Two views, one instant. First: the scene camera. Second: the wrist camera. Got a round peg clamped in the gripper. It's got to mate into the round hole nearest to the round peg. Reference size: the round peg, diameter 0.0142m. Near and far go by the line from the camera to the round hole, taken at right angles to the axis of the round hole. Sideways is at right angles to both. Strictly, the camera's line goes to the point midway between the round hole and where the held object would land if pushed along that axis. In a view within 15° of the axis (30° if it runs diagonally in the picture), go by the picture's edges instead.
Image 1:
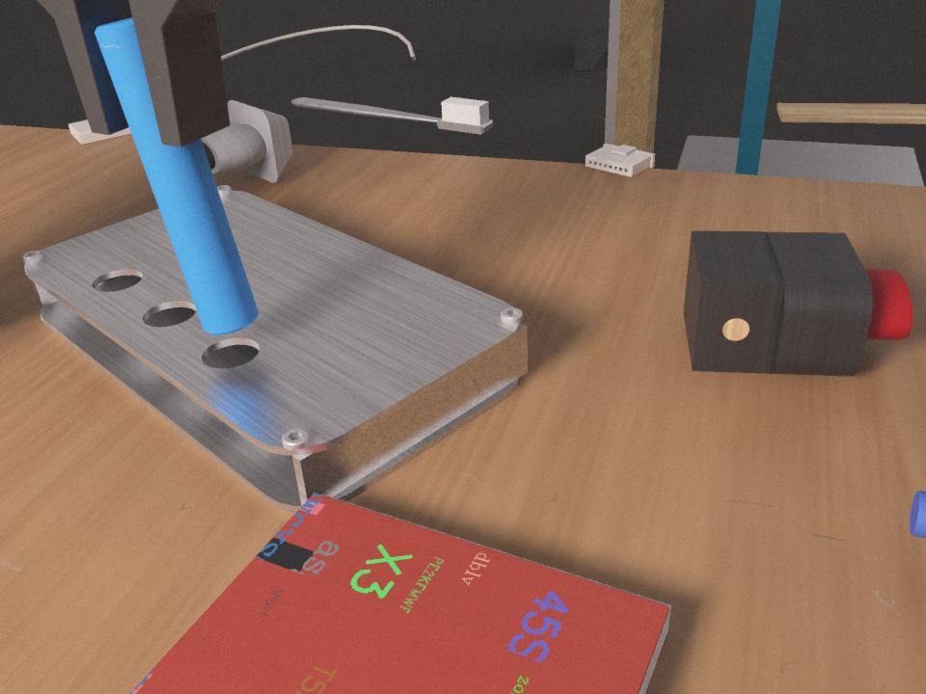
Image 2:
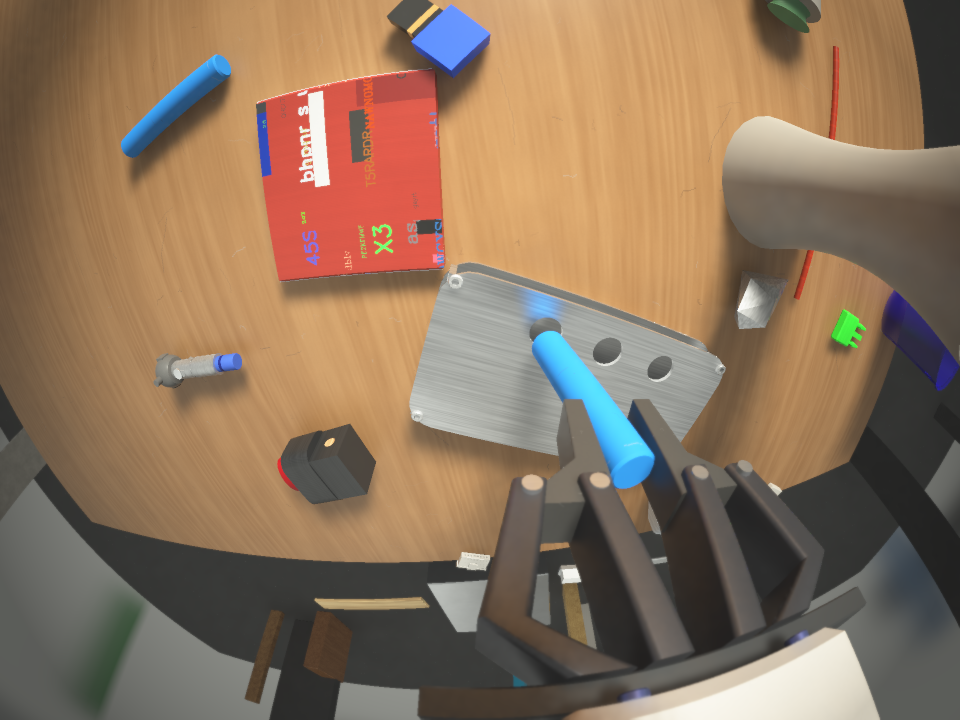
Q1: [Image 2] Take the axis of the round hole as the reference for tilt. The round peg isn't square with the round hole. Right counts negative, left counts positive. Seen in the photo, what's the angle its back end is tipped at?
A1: -9°
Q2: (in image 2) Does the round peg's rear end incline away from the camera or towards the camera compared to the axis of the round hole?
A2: Away
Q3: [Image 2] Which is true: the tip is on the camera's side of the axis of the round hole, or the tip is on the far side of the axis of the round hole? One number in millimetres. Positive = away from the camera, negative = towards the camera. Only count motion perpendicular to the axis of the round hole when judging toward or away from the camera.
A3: 1.7
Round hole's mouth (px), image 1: [230, 352]
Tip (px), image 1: [232, 323]
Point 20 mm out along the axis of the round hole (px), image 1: [215, 283]
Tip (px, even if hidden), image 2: [547, 345]
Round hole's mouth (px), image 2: [546, 333]
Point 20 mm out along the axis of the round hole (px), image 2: [554, 355]
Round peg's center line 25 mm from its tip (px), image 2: [569, 377]
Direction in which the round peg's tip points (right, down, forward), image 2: [-0.17, -0.49, 0.85]
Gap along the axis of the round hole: 7.8 mm
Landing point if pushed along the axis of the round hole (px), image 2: [544, 337]
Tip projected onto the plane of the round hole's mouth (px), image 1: [237, 349]
